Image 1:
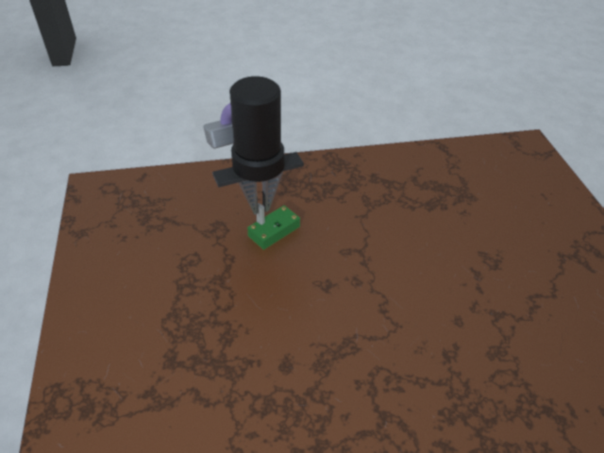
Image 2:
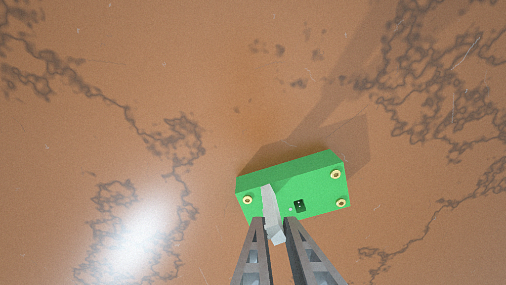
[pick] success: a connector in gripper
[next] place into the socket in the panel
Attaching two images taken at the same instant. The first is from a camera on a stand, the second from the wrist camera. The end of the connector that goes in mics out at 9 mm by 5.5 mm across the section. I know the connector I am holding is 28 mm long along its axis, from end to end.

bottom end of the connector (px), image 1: (260, 222)
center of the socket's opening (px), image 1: (278, 224)
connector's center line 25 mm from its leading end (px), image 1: (260, 208)
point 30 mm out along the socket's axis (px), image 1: (278, 207)
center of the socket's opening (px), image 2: (299, 206)
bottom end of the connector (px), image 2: (268, 190)
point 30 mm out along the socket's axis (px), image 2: (319, 256)
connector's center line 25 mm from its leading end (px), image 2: (275, 228)
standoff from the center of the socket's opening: 0.2 mm
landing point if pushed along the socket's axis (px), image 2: (268, 190)
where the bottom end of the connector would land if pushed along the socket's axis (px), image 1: (260, 222)
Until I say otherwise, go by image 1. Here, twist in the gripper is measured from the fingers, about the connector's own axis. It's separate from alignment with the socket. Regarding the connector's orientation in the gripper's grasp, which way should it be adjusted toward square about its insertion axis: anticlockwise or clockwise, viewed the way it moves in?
Clockwise
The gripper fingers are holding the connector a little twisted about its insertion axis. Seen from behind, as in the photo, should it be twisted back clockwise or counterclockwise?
Clockwise
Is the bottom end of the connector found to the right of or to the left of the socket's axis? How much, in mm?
left, 21.9 mm
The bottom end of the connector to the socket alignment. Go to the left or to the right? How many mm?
right, 21.9 mm
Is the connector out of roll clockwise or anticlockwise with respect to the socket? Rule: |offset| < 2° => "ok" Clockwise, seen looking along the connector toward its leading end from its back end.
anticlockwise
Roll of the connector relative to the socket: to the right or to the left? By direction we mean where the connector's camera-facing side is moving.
right
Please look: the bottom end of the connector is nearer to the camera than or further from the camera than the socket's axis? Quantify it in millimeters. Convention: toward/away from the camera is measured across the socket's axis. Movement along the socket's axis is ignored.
further, 4.0 mm
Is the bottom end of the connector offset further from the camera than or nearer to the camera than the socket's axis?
further
